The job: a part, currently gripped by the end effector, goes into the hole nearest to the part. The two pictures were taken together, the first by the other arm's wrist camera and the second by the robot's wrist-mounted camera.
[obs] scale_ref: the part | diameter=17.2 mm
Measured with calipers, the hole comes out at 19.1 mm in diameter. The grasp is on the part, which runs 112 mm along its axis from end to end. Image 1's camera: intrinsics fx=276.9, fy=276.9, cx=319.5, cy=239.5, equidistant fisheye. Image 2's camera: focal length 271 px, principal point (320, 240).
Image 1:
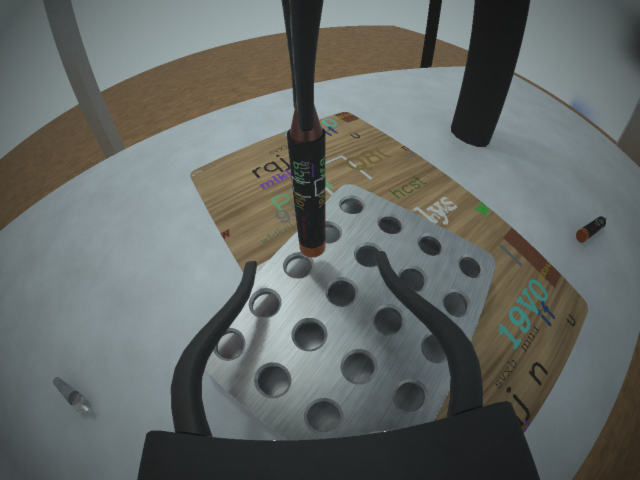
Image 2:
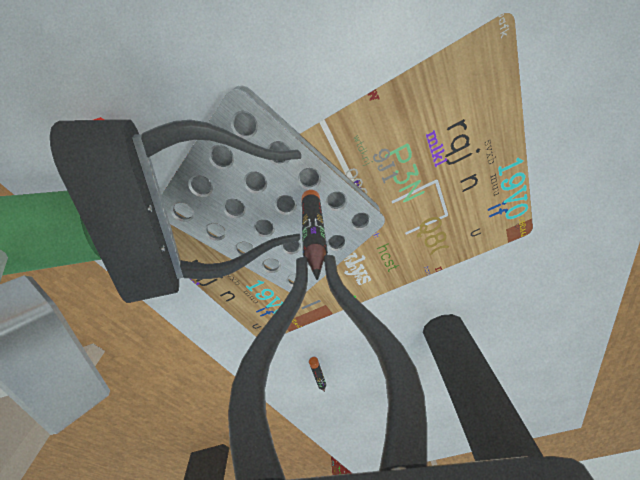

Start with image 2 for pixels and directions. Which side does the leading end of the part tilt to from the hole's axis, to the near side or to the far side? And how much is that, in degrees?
0 degrees

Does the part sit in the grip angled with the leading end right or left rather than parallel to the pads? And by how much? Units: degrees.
0 degrees

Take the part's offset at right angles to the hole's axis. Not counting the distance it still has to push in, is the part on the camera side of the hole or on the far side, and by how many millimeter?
On the far side, 11 mm.

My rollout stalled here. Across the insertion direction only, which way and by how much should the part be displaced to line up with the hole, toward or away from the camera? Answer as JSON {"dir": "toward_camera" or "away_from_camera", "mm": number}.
{"dir": "toward_camera", "mm": 11}
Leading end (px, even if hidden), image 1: (312, 247)
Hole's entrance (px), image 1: (298, 265)
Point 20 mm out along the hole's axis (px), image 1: (296, 248)
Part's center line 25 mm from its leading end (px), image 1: (311, 223)
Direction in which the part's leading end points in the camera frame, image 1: [0.01, 0.61, 0.79]
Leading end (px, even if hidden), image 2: (310, 197)
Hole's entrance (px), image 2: (309, 179)
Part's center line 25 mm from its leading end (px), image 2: (311, 210)
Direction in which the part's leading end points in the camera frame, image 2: [-0.06, -0.56, 0.82]
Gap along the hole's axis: 19 mm
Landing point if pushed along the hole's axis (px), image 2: (310, 189)
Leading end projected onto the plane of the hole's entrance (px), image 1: (313, 263)
